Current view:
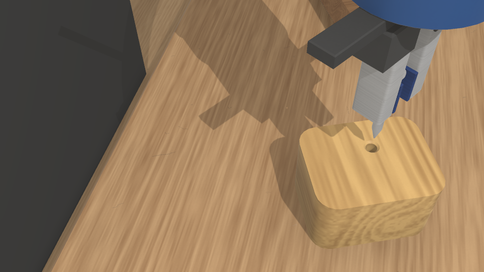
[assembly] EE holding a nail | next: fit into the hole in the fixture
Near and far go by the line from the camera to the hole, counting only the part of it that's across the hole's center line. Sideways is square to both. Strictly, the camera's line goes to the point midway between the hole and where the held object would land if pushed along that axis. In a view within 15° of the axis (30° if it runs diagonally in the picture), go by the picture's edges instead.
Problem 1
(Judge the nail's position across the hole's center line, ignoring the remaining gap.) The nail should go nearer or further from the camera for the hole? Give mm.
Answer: Further, 1.3 mm.
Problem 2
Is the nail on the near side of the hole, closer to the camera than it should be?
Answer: Yes
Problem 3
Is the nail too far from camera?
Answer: No
